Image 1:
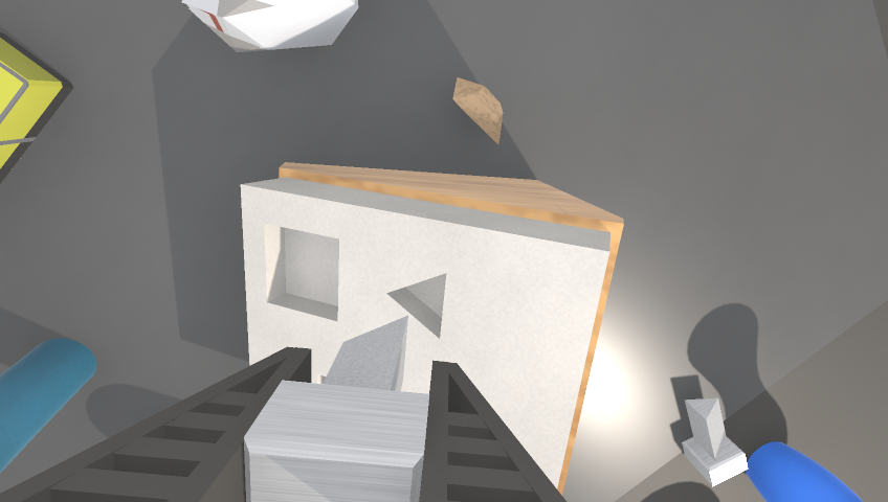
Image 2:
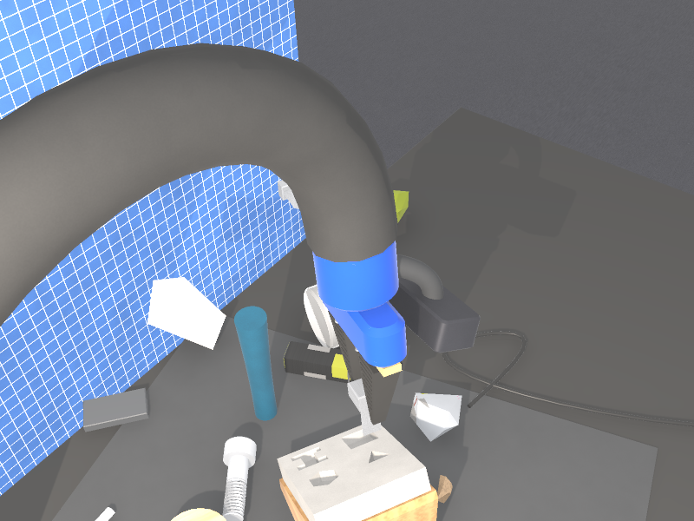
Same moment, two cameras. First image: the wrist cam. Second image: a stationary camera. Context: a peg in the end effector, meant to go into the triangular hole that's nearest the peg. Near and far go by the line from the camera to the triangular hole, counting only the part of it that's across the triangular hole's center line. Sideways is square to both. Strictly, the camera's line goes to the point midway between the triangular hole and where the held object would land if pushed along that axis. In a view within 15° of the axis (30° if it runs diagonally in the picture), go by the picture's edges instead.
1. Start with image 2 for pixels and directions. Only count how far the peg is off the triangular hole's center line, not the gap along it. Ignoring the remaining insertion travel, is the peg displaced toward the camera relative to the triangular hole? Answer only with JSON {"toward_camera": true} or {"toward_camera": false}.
{"toward_camera": true}

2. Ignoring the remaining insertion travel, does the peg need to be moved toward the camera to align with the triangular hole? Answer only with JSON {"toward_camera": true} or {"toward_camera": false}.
{"toward_camera": false}

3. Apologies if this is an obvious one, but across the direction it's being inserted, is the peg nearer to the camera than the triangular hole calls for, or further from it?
nearer

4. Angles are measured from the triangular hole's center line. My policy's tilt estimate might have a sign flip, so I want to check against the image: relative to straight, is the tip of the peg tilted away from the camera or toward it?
The tip is tilted away from the camera.

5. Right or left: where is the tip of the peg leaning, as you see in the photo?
left
